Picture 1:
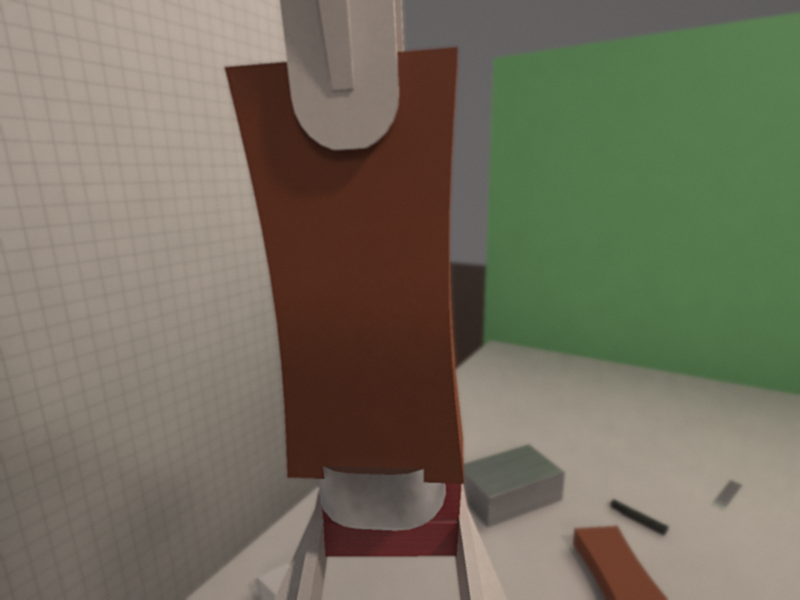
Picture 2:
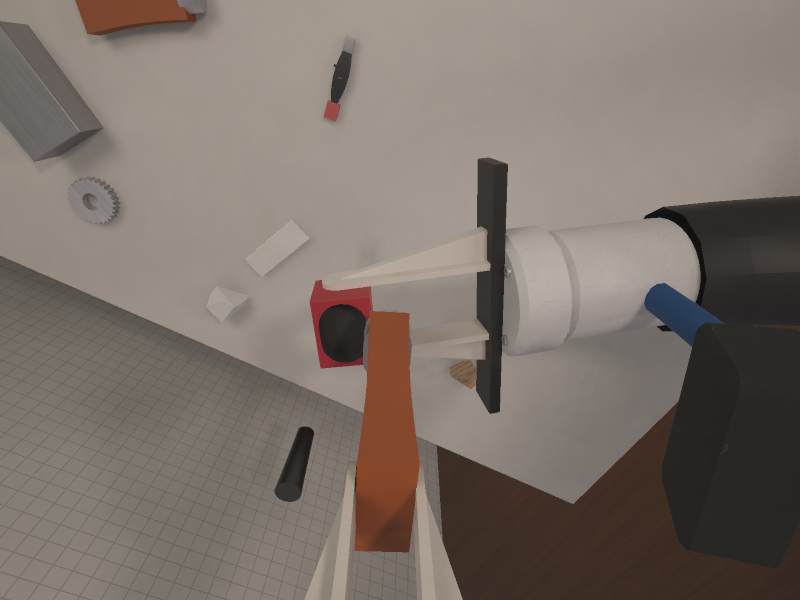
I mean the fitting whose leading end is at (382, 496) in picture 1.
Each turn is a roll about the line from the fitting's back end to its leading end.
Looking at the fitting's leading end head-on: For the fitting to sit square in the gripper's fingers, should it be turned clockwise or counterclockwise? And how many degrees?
clockwise, 3°
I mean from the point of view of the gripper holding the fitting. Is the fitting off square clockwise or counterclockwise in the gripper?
clockwise
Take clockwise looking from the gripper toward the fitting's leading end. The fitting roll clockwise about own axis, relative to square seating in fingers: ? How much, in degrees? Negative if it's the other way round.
3
